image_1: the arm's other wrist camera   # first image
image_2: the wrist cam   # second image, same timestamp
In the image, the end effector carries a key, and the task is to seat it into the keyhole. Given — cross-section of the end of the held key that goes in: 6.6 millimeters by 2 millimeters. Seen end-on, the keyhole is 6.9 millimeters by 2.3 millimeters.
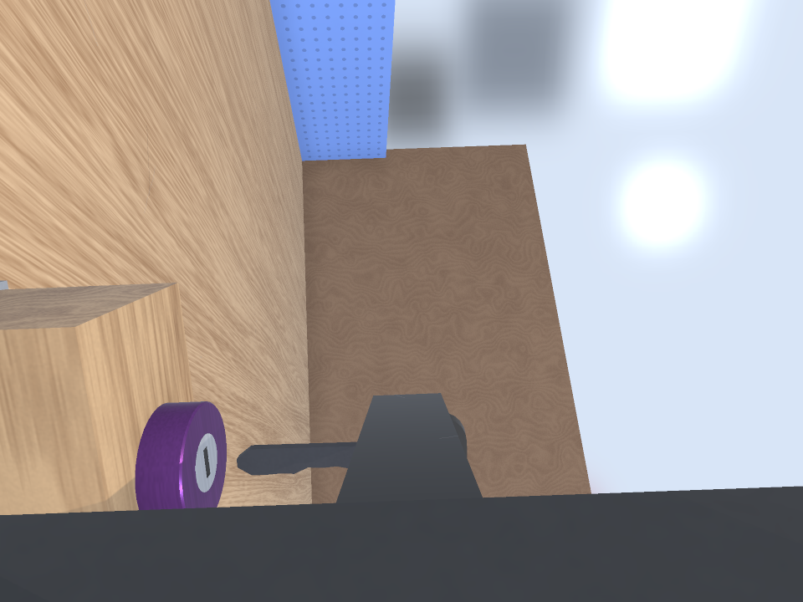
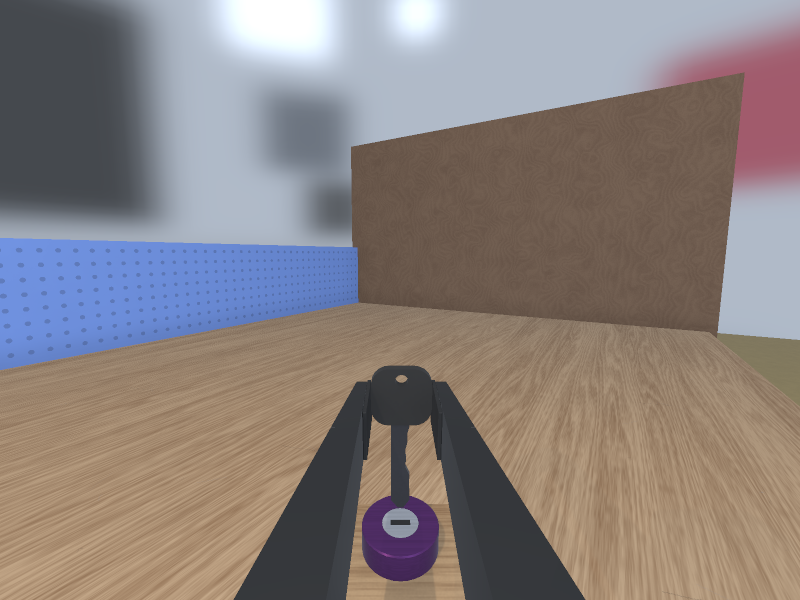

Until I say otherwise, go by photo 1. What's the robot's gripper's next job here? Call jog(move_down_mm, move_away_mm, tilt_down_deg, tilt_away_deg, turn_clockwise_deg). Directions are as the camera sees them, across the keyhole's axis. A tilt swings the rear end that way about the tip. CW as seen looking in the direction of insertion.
jog(0.0, 0.0, 0, 0, 0)
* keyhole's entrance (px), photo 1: [206, 462]
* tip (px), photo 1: [238, 461]
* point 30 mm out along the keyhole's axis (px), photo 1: [340, 457]
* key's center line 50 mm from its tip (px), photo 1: [462, 454]
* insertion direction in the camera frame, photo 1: [-1.00, 0.04, 0.01]
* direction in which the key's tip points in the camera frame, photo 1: [-1.00, 0.03, 0.01]
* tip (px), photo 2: [400, 505]
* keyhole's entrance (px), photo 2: [400, 522]
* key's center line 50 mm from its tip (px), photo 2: [401, 370]
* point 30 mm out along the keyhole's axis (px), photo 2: [400, 445]
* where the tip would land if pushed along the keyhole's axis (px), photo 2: [400, 522]
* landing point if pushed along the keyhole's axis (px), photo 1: [206, 462]
